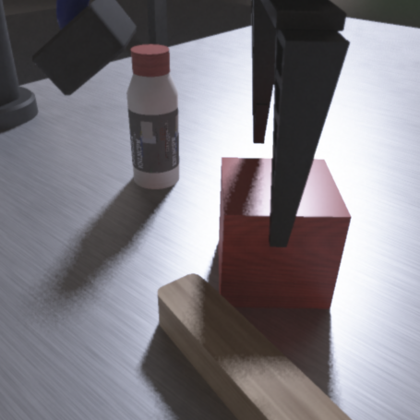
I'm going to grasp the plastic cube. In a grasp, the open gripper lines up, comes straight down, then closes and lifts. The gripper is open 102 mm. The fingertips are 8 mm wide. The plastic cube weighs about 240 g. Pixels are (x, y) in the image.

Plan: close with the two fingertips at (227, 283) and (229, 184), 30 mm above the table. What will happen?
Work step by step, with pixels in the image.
Way in: clear.
The fingers overlap it by 35 mm from their tips.
Width at the pads: 64 mm
Once gripped, the pads press on it head-on.
Weight: about 240 g
Center of mass: (274, 230), 29 mm horizontally from the middle of where it's gripped
The pads can hold that.
Answer: It's held firmly, and lifts cleanly.
